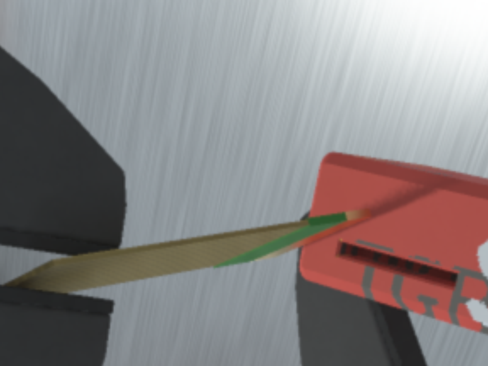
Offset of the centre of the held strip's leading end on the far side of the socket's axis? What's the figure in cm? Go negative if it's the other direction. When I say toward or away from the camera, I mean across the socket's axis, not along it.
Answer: 0.84
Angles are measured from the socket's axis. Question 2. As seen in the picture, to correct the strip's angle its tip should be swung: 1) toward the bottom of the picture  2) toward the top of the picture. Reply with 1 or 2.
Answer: 1
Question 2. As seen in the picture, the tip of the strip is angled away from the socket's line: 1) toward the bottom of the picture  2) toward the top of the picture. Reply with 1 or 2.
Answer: 2
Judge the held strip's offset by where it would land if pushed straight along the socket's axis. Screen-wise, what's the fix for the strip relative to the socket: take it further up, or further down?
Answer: Take it further down on the screen.
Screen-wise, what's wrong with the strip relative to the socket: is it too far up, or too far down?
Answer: It's too far up on the screen.
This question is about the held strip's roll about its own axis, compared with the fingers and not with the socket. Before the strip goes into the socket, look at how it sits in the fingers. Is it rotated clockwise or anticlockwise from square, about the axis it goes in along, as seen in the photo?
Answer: It's rotated anticlockwise from square.
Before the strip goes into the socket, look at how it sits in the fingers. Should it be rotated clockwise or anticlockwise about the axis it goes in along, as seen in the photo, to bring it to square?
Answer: It should be rotated clockwise.
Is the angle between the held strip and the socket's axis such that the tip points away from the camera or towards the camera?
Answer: towards
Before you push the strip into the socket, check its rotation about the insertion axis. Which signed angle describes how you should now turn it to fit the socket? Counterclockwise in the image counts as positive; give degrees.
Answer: -30°
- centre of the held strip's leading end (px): (320, 233)
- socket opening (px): (394, 263)
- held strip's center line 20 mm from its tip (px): (190, 255)
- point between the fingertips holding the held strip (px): (103, 279)
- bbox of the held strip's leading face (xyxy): [273, 208, 371, 257]
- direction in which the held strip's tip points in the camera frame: [0.72, -0.17, 0.67]
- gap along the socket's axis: 0.21 cm
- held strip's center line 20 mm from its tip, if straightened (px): (196, 224)
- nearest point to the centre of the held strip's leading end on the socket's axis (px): (383, 263)
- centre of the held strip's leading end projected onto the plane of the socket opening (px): (332, 234)
